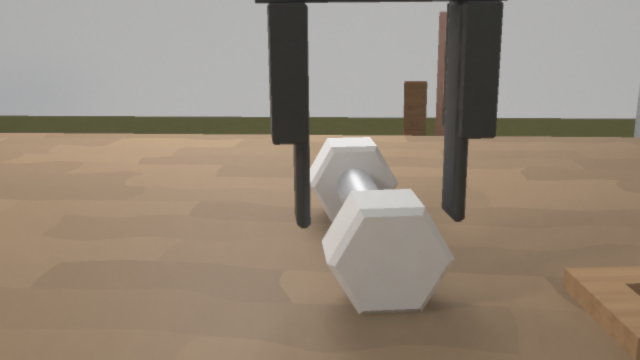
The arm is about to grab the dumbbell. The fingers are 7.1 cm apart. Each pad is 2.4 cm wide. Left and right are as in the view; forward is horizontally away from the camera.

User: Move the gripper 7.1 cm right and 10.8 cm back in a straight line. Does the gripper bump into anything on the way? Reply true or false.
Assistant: true
